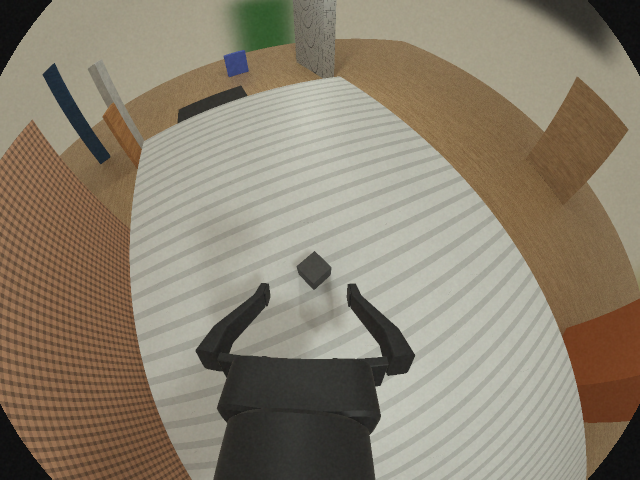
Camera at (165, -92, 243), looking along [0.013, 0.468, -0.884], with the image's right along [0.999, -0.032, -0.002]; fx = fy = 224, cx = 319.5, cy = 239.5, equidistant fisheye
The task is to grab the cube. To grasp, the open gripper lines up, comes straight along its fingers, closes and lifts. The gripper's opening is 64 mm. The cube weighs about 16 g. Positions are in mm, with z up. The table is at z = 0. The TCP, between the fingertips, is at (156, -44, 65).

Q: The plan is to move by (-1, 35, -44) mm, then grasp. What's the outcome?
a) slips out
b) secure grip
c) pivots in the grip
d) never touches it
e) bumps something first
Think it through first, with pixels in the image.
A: Open fingertips: (278, 269) and (338, 269)
Their height above the table: 20 mm
Way in: clear.
The fingers overlap it by 17 mm from their tips.
Width at the pads: 36 mm
Once gripped, the pads press on it head-on.
Weight: about 16 g
Center of mass: (314, 271)
The pads can hold that.
Answer: b
